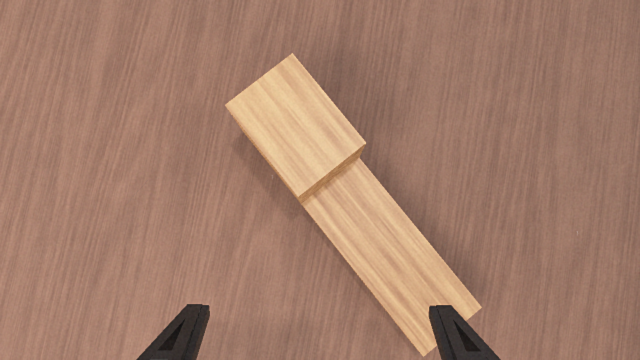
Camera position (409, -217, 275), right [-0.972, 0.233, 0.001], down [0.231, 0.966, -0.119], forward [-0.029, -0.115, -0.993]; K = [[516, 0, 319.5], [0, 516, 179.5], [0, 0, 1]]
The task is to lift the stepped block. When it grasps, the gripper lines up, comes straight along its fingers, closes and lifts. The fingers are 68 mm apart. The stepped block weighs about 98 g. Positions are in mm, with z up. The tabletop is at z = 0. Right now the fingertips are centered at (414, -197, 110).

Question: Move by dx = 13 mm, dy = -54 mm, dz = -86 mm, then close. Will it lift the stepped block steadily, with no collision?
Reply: No

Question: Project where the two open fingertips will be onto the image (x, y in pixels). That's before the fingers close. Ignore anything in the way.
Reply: (198, 182) and (338, 182)
